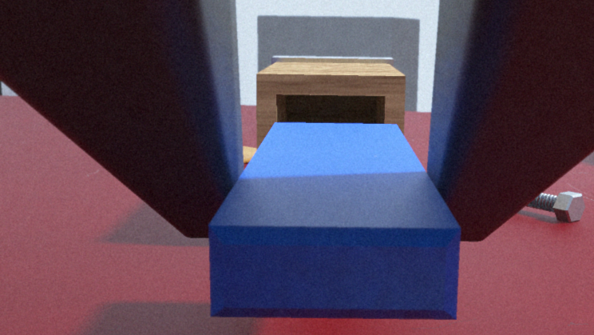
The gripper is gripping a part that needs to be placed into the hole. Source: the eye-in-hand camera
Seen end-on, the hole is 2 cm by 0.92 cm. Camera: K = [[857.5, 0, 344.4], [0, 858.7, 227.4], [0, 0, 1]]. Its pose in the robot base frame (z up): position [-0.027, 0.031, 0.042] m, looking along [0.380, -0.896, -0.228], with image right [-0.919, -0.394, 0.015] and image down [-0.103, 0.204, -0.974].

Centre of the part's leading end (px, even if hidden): x=335, y=145
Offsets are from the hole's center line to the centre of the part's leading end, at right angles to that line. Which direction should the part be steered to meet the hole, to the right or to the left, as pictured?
It should be steered to the left.
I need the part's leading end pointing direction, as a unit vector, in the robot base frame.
[0.40, -0.92, 0.00]
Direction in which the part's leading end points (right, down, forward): [-0.01, -0.23, 0.97]
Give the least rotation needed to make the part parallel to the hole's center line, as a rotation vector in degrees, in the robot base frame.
[0, 0, 0]
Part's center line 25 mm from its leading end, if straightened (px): x=335, y=174
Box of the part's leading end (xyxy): [282, 129, 388, 161]
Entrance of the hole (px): x=330, y=120
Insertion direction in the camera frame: [-0.01, -0.23, 0.97]
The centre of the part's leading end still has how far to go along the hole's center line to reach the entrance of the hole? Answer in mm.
Hard to tell when looking along the axis: probably 22 to 39 mm. A look from the side would settle it.
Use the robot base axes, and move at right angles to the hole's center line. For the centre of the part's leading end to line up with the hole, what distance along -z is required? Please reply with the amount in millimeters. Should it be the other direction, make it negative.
0
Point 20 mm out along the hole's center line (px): x=329, y=133
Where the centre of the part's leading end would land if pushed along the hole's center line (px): x=335, y=120
